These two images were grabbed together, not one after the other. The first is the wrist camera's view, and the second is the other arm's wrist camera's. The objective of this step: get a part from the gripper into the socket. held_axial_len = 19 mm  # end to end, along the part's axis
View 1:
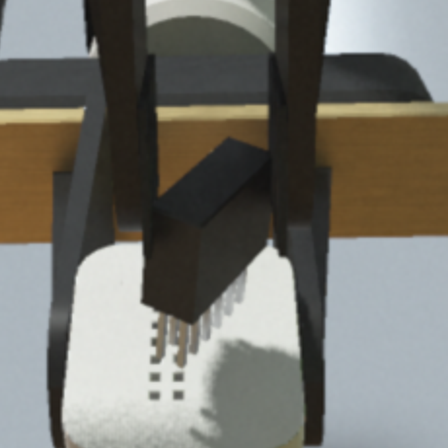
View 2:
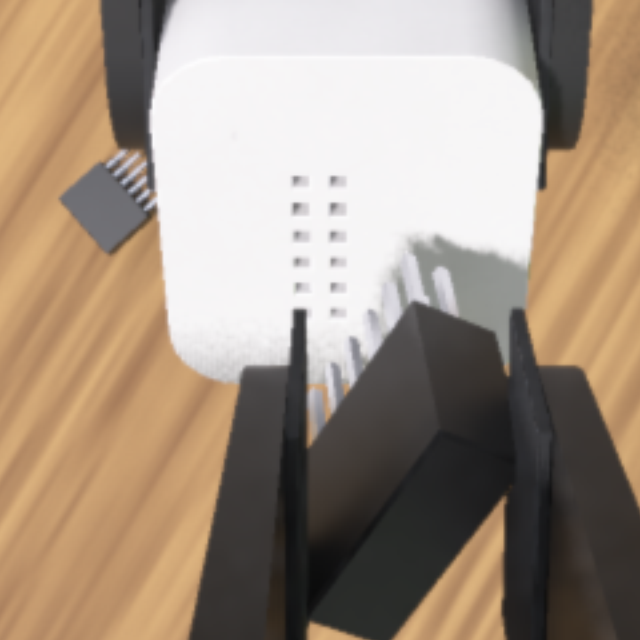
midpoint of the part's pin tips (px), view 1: (201, 328)
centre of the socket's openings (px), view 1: (167, 350)
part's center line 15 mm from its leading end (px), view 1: (212, 213)
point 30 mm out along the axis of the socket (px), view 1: (156, 142)
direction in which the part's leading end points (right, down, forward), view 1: [-0.08, 0.85, 0.51]
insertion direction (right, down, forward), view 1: [0.01, 0.78, 0.63]
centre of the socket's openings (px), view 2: (320, 250)
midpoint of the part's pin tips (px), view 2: (376, 333)
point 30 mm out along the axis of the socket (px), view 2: (314, 631)
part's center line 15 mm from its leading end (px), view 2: (403, 493)
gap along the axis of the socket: 5.8 mm
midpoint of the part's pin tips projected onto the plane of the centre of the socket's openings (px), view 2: (375, 272)
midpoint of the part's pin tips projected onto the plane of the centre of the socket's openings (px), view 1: (202, 363)
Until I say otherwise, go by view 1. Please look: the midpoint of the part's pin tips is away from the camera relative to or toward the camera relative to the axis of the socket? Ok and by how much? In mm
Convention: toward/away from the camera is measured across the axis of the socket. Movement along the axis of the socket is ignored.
toward, 2.2 mm
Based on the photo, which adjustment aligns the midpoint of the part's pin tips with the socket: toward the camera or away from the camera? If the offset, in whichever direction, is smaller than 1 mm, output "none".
away
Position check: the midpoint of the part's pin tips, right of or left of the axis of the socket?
right
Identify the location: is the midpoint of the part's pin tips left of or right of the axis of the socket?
right
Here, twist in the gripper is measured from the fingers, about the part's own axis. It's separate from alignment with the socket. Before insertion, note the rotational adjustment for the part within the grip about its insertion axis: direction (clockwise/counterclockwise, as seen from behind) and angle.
Counterclockwise, 30°
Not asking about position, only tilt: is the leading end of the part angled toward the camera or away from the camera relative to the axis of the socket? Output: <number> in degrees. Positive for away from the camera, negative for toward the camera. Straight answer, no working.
-8
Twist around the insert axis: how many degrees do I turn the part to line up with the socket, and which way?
30°, counterclockwise
